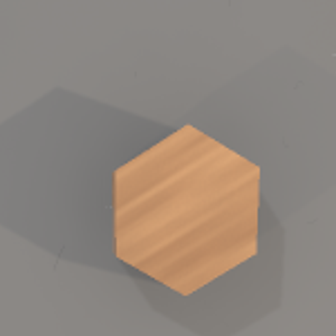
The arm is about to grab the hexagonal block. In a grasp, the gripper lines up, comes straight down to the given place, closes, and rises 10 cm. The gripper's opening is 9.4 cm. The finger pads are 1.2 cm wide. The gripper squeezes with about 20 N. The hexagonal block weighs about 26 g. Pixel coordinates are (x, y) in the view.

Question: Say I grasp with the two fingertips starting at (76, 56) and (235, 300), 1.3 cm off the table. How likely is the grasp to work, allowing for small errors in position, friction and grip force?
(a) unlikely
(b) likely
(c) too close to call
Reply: b
